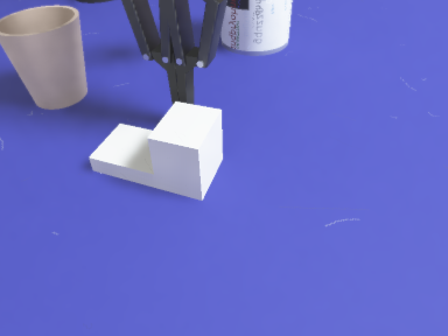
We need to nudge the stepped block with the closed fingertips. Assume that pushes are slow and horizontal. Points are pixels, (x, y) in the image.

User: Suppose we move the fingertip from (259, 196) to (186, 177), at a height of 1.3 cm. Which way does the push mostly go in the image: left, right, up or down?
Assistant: left

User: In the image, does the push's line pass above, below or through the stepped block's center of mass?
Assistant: Below it

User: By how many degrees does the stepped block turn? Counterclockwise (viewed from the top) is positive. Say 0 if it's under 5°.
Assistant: -8
